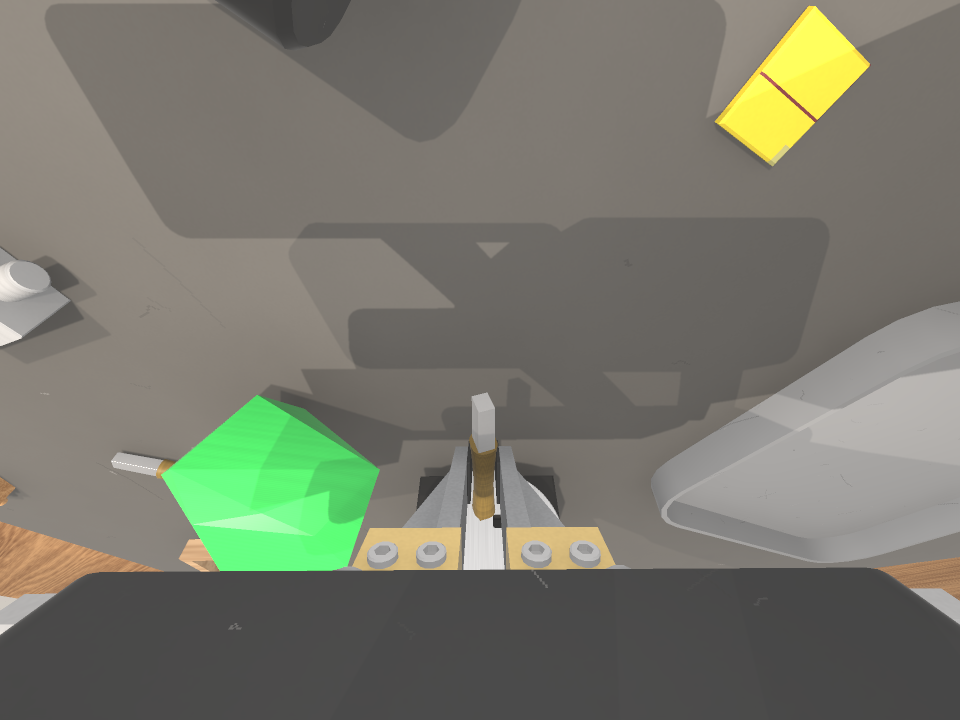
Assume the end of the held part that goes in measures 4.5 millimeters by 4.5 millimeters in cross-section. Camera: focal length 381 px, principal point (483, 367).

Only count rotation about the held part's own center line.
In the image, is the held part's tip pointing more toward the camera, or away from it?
Away
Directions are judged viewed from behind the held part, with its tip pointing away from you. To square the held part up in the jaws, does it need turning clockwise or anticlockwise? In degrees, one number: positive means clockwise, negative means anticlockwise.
19
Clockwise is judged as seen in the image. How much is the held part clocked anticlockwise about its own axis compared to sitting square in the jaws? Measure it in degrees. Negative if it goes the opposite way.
19
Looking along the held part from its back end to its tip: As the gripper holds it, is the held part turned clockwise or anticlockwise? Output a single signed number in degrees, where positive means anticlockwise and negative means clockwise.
19
